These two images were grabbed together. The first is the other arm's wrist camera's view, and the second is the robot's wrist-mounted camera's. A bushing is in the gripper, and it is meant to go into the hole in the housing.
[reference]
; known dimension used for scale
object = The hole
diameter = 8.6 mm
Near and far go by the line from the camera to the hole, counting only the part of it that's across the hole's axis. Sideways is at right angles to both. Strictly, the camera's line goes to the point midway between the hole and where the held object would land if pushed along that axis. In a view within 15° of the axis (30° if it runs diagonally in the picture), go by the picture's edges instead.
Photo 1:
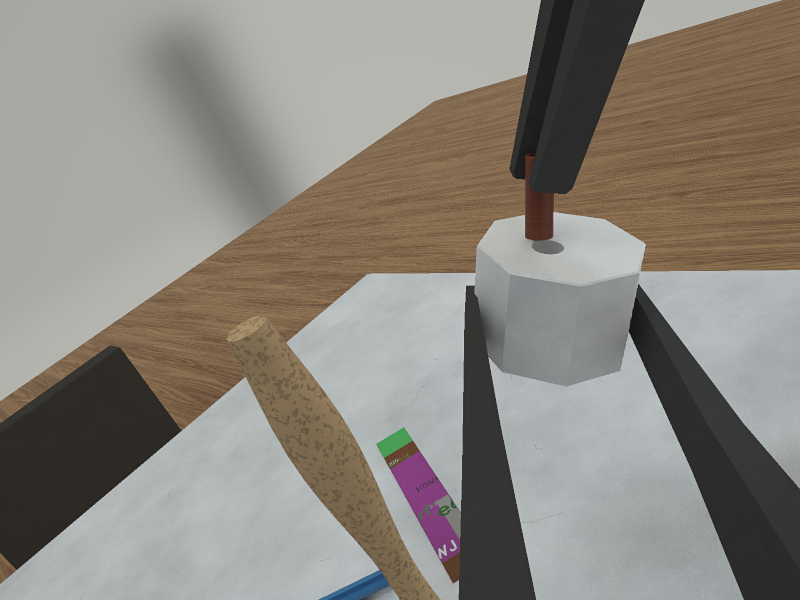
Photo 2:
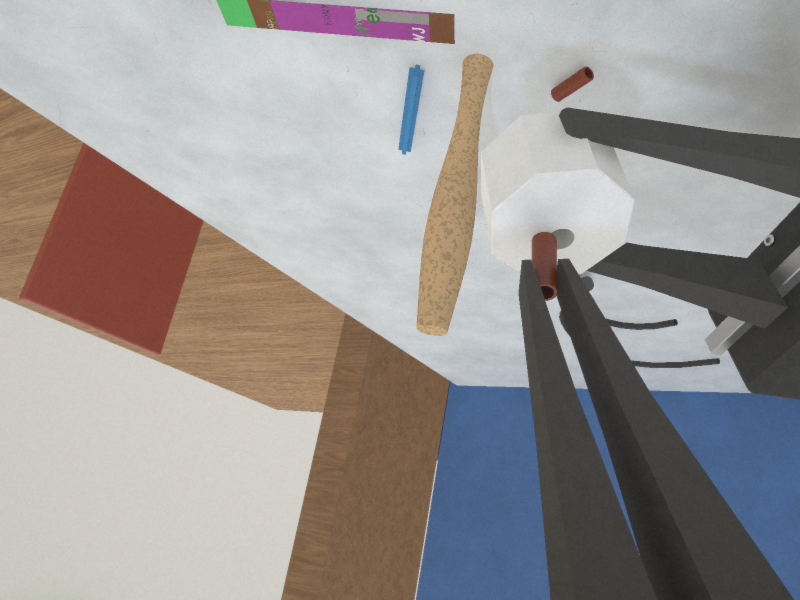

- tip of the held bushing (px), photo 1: x=539, y=236
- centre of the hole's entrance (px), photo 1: x=547, y=247
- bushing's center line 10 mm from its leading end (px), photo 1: x=539, y=200
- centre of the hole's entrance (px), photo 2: x=560, y=239
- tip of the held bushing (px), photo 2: x=544, y=241
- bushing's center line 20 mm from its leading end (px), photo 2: x=544, y=286
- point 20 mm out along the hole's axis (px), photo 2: x=573, y=285
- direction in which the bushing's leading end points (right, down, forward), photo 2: [0.14, -0.73, 0.67]
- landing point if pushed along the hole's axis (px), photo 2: x=543, y=239
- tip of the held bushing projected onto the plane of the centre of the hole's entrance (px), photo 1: x=538, y=239
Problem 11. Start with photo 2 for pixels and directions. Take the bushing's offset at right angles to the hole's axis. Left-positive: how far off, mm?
5.0 mm
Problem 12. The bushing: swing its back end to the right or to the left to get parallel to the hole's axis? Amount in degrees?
right, 9 deg
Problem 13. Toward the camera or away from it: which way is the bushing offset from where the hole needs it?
Toward
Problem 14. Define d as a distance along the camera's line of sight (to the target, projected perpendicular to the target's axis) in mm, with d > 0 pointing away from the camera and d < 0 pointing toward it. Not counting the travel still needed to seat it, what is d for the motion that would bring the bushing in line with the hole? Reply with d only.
1.8
